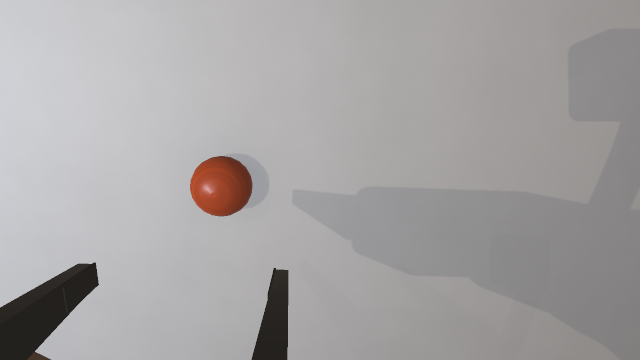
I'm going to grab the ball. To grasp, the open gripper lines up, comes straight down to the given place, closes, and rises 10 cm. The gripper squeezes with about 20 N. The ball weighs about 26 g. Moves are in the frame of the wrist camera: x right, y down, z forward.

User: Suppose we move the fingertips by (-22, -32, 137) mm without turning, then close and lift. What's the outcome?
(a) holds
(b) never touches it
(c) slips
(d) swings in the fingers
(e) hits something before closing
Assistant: a

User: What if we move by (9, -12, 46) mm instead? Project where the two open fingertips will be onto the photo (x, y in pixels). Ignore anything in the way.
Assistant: (172, 224) and (304, 228)

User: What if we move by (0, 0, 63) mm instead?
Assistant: (168, 243) and (288, 247)

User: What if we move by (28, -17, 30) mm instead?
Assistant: (201, 219) and (345, 223)

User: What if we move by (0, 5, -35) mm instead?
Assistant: (20, 325) and (257, 332)

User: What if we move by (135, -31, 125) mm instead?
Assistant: (397, 184) and (487, 187)

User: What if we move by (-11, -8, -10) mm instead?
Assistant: (46, 258) and (236, 264)

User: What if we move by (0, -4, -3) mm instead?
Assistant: (91, 264) and (272, 270)

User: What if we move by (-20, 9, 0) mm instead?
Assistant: (43, 297) and (219, 302)
